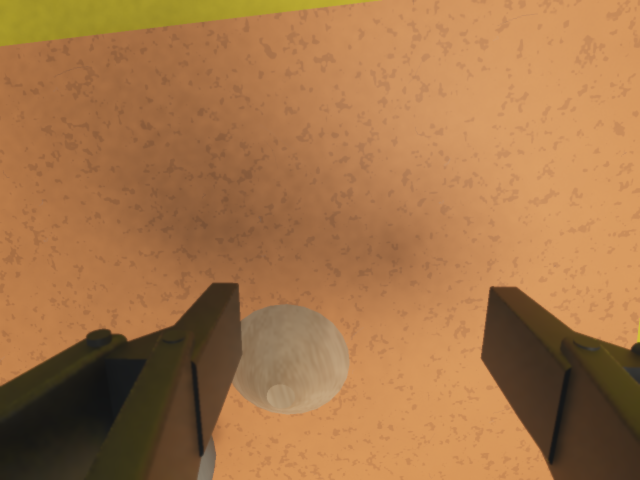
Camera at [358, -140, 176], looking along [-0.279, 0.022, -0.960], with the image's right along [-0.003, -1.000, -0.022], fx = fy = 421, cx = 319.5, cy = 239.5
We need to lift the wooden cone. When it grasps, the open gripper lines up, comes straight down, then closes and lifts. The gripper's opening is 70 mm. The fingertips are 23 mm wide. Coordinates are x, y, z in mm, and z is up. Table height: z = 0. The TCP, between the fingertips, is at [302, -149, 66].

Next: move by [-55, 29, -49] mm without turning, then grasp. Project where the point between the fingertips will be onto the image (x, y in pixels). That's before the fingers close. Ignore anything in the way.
[284, 384]

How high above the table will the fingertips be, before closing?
17 mm

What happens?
It slips out of the fingers as they lift.
